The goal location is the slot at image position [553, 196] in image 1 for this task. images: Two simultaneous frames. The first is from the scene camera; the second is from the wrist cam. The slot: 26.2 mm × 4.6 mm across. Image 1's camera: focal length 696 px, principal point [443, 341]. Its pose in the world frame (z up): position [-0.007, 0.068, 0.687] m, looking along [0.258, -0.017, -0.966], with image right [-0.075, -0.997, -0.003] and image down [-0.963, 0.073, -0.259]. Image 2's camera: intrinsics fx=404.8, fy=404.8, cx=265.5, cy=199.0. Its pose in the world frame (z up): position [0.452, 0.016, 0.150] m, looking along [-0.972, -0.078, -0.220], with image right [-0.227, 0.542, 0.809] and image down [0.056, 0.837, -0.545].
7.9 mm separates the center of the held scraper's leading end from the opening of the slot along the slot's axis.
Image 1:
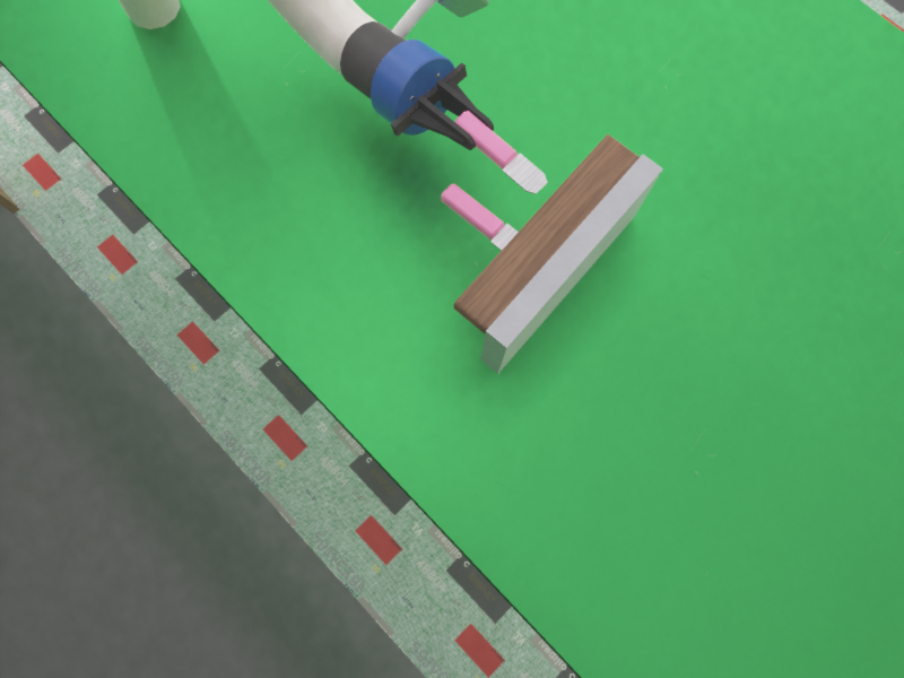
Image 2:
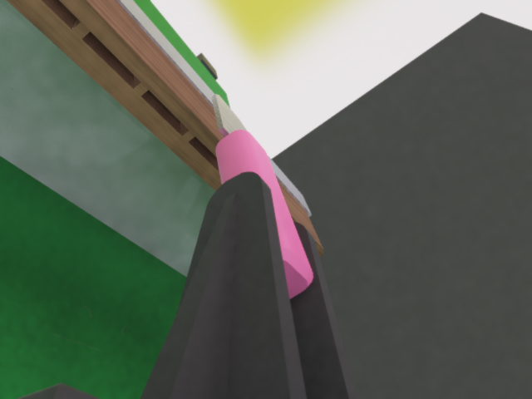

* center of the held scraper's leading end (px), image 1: [541, 188]
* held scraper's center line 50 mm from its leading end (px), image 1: [501, 153]
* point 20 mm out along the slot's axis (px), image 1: [536, 184]
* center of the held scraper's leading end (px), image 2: [228, 108]
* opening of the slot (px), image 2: [166, 114]
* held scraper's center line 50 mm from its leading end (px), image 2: [246, 169]
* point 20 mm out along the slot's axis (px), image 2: [167, 136]
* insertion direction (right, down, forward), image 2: [-0.22, -0.63, 0.75]
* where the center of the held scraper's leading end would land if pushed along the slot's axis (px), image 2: [226, 100]
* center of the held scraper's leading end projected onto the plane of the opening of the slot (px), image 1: [548, 193]
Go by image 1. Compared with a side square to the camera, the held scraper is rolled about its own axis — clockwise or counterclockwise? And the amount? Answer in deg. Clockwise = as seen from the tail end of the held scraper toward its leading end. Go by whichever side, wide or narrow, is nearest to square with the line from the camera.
counterclockwise, 25 degrees
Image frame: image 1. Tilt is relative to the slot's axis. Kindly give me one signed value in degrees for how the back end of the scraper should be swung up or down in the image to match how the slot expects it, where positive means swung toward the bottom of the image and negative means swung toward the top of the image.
+3°
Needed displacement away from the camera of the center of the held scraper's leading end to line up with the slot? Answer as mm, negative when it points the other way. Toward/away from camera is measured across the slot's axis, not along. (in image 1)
27.6
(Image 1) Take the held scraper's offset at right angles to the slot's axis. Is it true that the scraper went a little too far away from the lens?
No
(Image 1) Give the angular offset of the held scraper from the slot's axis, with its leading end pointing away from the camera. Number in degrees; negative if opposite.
-1
